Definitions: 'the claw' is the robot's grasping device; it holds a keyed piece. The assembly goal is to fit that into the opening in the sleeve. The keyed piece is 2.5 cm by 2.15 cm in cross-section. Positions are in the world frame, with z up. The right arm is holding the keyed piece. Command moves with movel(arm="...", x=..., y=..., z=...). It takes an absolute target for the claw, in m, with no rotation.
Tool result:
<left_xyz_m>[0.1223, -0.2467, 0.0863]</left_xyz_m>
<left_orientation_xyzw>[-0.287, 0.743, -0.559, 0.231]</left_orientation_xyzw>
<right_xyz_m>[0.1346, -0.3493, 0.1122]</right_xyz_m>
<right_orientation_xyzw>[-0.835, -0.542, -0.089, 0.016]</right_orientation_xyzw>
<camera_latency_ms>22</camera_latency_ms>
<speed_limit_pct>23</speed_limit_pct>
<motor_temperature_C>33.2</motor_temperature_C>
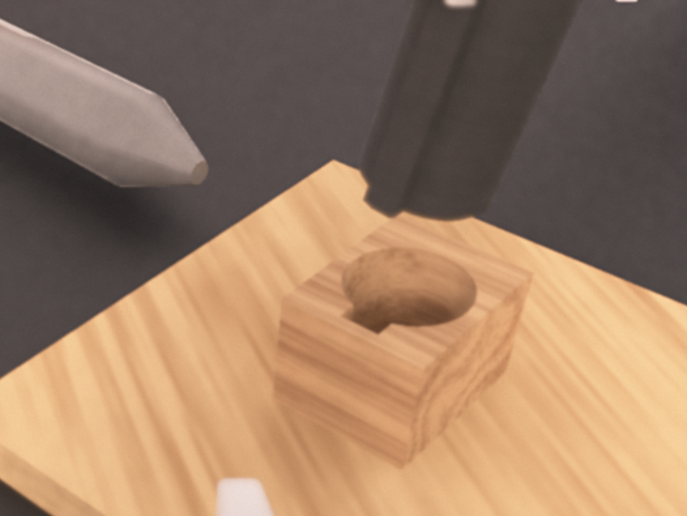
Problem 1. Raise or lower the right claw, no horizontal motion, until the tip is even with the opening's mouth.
movel(arm="right", x=0.1346, y=-0.3493, z=0.0856)
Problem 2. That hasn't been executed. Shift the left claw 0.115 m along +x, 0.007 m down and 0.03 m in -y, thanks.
movel(arm="left", x=0.2373, y=-0.2767, z=0.0793)
